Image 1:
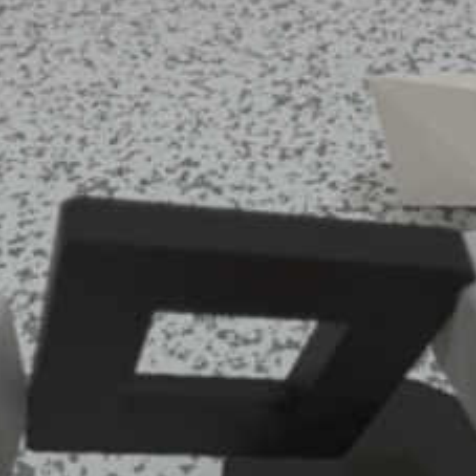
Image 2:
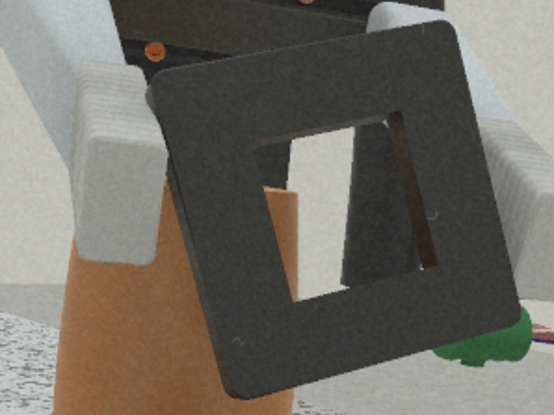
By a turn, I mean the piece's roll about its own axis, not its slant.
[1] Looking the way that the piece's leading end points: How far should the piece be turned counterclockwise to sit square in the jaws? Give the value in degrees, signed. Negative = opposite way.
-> +18
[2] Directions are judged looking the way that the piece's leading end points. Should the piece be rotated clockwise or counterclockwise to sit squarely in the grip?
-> counterclockwise
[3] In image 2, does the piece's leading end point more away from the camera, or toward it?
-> toward
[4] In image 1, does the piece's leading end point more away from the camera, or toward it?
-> away
